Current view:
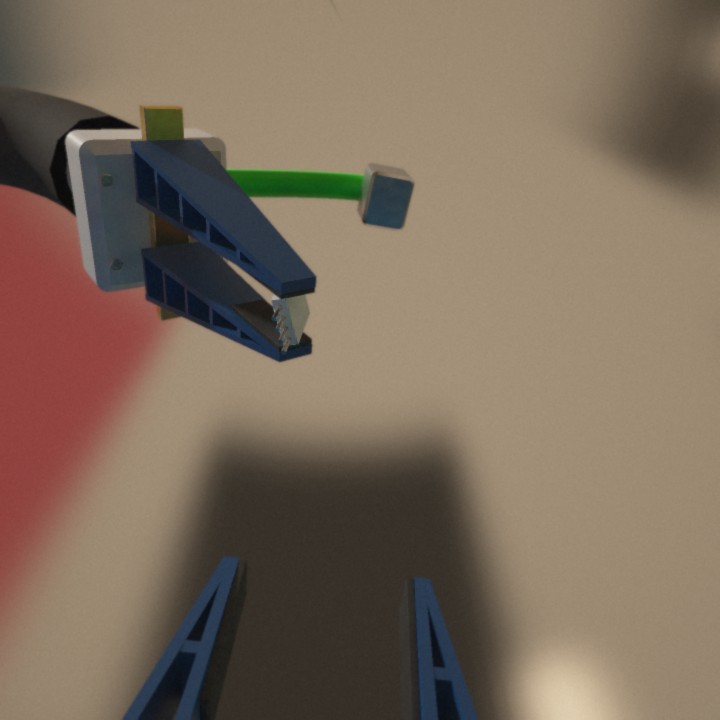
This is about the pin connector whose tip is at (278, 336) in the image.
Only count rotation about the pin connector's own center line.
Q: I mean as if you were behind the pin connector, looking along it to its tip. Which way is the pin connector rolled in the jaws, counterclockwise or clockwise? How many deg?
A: 16° clockwise
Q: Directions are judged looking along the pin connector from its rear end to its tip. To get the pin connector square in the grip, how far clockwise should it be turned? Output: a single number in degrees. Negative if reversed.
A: -16
